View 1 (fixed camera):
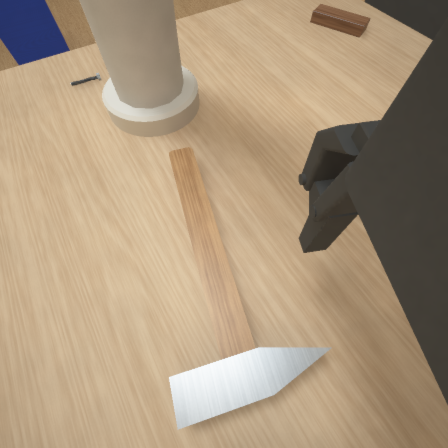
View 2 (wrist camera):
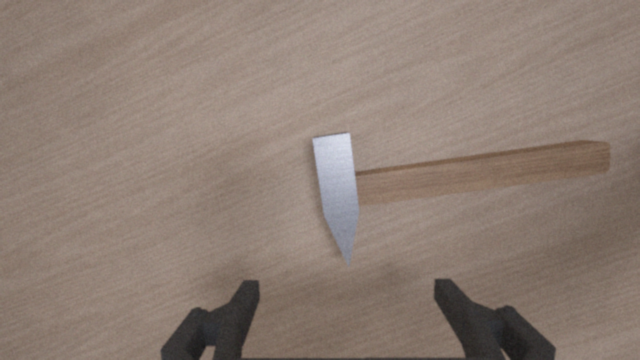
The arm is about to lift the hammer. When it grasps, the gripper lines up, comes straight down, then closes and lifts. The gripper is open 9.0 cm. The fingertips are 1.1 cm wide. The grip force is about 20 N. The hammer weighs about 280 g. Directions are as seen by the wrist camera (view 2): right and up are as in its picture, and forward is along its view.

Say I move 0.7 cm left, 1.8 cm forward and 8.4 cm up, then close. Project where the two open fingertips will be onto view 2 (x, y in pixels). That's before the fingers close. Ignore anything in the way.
(254, 134) and (411, 131)

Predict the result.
The fingers miss it, and close on air.

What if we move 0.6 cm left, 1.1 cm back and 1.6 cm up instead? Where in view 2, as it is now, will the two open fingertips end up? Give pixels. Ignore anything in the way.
(242, 265) and (429, 263)

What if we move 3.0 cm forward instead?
(269, 271) and (415, 270)

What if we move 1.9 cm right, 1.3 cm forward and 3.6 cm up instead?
(297, 217) and (458, 216)

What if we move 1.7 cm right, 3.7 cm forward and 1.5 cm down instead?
(296, 292) and (438, 291)

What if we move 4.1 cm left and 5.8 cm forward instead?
(217, 260) and (344, 259)

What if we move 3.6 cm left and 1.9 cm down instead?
(189, 327) and (363, 326)

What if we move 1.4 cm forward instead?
(264, 281) and (424, 280)

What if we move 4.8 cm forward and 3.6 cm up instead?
(273, 211) and (407, 209)
